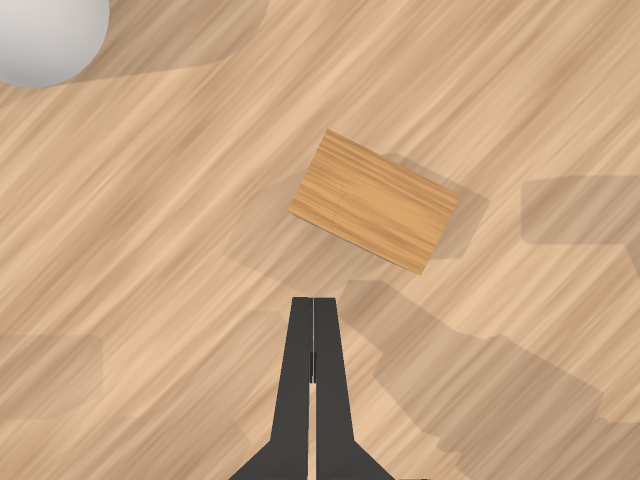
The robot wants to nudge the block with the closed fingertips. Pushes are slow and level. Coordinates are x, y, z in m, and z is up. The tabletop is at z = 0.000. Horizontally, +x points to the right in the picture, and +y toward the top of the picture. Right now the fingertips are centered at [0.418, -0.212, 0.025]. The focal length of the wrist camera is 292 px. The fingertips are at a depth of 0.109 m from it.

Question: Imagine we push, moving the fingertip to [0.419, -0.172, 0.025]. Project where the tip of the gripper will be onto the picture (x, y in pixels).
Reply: [315, 208]

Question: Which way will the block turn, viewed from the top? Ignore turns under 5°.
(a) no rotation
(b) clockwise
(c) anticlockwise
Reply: b

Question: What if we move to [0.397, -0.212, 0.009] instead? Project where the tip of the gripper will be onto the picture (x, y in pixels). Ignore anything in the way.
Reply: [265, 303]

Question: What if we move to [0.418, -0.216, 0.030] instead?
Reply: [313, 330]

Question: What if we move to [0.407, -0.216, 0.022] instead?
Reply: [284, 322]

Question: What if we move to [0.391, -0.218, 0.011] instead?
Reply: [249, 318]
